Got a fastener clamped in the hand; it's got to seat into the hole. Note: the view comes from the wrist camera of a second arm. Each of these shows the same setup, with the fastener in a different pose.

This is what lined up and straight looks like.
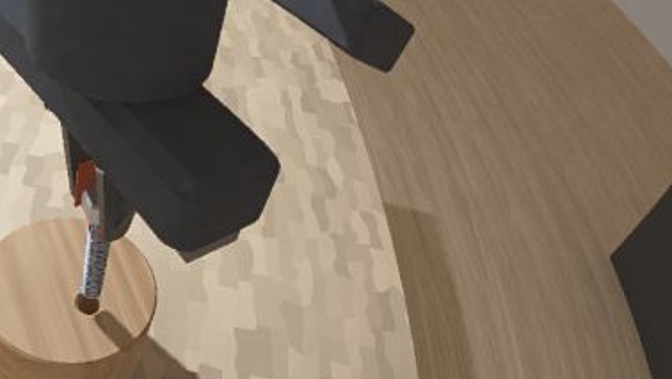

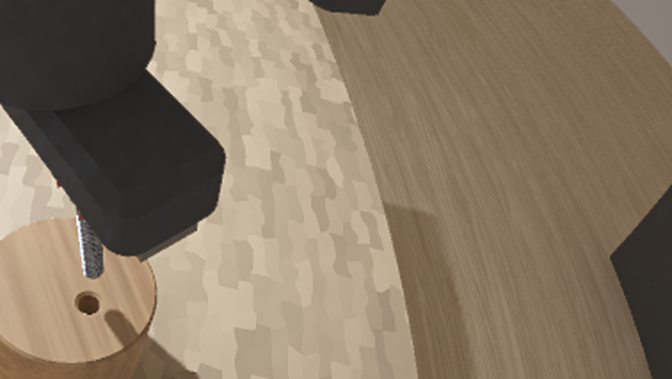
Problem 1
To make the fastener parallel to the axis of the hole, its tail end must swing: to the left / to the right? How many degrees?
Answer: 8° right
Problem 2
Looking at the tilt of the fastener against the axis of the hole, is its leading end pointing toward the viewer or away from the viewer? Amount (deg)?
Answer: 3° away
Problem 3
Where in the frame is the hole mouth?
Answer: (89,303)
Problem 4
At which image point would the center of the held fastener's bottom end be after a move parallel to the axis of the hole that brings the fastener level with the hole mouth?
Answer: (90,292)
